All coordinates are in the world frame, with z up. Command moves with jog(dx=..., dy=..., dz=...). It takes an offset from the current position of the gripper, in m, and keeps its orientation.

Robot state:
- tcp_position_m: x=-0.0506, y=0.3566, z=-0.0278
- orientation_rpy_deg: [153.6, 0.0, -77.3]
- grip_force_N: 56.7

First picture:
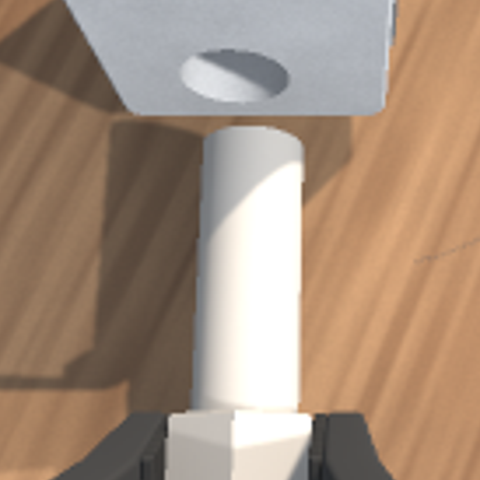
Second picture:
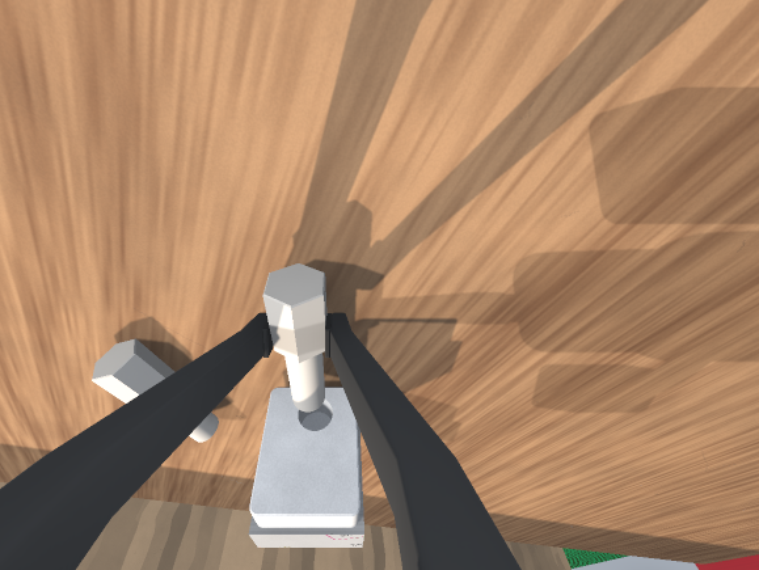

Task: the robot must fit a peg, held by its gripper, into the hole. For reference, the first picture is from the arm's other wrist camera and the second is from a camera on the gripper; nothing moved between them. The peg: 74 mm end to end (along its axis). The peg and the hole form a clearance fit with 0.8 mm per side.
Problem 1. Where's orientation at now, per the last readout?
[153.6, 0.0, -77.3]

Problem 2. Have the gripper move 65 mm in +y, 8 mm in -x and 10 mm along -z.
jog(dx=-0.0080, dy=0.0650, dz=-0.0100)
